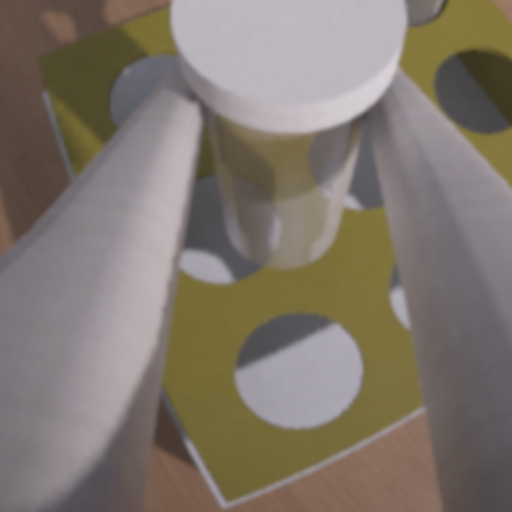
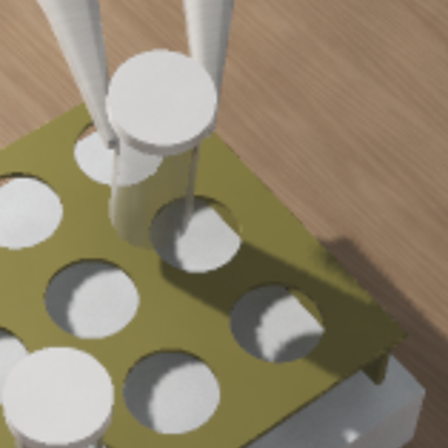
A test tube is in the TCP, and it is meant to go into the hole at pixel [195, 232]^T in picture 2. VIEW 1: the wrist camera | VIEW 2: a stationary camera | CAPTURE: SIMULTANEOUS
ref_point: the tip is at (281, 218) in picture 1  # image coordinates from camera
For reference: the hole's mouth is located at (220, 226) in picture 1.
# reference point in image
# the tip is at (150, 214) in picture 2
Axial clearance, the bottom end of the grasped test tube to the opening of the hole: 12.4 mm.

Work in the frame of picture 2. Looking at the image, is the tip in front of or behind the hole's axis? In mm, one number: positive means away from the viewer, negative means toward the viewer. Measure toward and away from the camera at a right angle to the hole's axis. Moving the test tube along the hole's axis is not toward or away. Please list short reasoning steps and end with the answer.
Picture 2: tip at (150, 214), hole at (195, 232)
Picture 1: tip at (281, 218), hole at (220, 226)
Let g be the gap along the axis, d the offset away from picture 2's camera, and s the offset to the right in picture 2
s ≈ -14.6 mm
In picture 2 it looks 4.9 mm out along the axis: 0.57 g + 0.82 d + 0.02 s = 4.9
In picture 1 it looks -2.5 mm out along the axis: 0.25 g - 0.82 d + 0.51 s = -2.5
Solving: g = 12.4 mm, d = -2.3 mm
Answer: -2.3

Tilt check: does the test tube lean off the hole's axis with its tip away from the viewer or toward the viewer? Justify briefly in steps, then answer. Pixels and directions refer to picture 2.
If it were straight, the test tube would be seen about 35° from end-on
It's seen about 27° from end-on
Its rear end leans 35 - 27 = 8° toward the viewer, so its tip points away from the viewer
Answer: away

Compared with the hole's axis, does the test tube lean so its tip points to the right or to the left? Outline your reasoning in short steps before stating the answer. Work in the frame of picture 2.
Tip at (150, 214)
50 mm back along its center line: (158, 135)
If it were straight, that would be at (153, 115)
The difference has a component of 5.6 px to the right
At about 3.42 px/mm, that's 5.6 / 3.42 = 1.6 mm
Its rear end leans asin(1.6 / 50) = 2° that way, so its tip points to the left
Answer: left
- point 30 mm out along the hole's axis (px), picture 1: (209, 192)
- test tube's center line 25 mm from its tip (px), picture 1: (283, 170)
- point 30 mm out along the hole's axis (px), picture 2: (199, 177)
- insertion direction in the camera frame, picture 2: [-0.03, 0.58, 0.81]
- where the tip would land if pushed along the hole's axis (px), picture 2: (149, 236)
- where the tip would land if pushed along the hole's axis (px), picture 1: (281, 230)
